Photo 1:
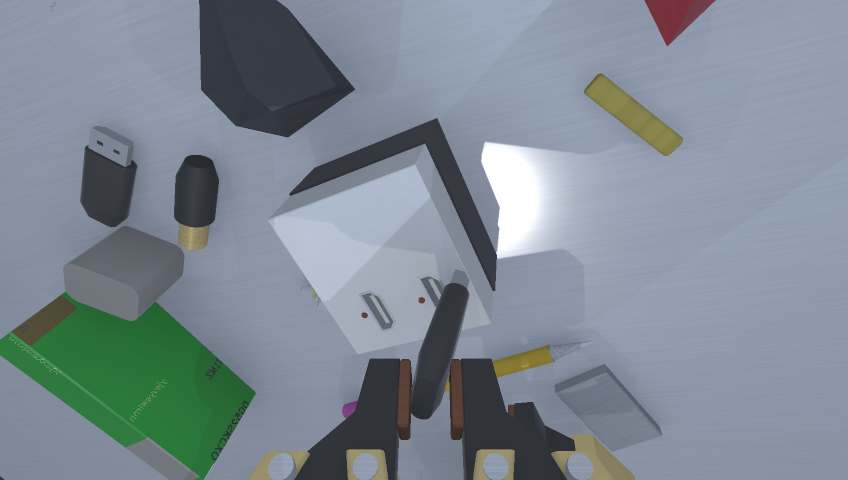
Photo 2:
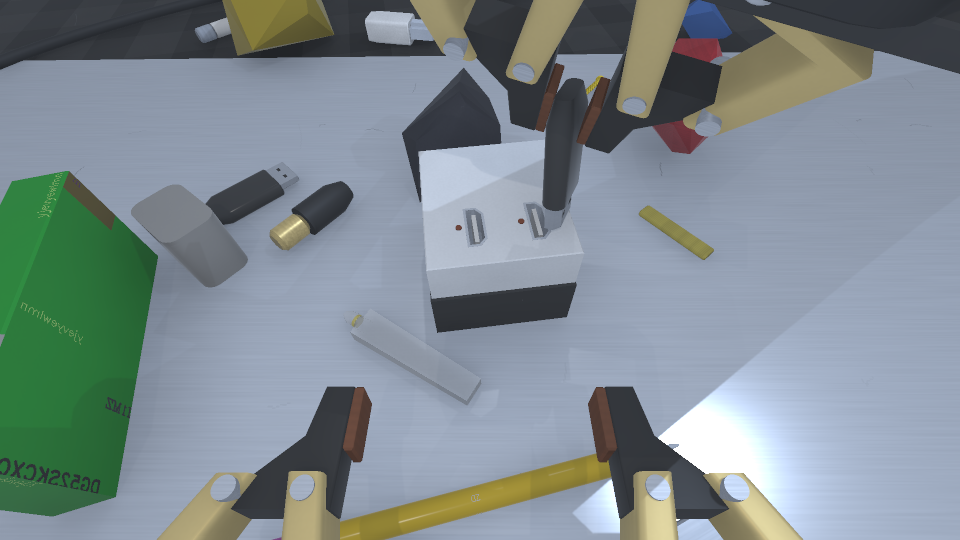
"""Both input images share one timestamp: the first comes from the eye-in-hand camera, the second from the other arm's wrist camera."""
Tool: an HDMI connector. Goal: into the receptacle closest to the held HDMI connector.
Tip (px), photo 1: (458, 291)
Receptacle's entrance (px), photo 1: (437, 295)
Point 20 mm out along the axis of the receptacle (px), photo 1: (427, 345)
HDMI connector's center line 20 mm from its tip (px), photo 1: (443, 336)
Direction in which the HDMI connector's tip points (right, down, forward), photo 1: [0.23, -0.44, 0.87]
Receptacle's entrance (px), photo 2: (537, 219)
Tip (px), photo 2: (558, 215)
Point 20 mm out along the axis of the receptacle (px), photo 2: (544, 170)
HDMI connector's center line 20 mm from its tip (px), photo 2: (563, 161)
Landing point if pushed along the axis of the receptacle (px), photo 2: (558, 217)
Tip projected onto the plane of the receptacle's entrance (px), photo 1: (458, 289)

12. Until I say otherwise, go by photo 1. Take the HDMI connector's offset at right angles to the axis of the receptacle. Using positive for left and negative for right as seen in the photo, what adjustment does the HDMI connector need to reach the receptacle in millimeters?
+5.6 mm

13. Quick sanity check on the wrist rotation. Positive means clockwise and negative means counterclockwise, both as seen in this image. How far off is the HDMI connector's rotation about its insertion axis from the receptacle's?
32°

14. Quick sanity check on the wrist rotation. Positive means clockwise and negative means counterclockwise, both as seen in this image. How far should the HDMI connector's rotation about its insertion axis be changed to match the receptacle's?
-32°

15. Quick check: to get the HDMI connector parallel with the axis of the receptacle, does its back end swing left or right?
Right

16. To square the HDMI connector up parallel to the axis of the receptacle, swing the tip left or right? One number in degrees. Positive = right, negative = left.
-5

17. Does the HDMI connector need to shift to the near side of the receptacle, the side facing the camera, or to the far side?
far

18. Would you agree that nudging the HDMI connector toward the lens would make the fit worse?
Yes

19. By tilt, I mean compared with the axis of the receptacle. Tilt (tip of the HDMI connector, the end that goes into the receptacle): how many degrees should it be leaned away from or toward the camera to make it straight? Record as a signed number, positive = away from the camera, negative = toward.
-3°

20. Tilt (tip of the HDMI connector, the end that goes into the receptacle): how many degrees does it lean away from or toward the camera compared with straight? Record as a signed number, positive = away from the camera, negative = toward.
3°

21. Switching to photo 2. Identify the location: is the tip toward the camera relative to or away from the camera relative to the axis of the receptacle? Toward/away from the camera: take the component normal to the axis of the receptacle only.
Away

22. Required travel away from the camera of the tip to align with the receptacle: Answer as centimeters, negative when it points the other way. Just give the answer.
-0.24
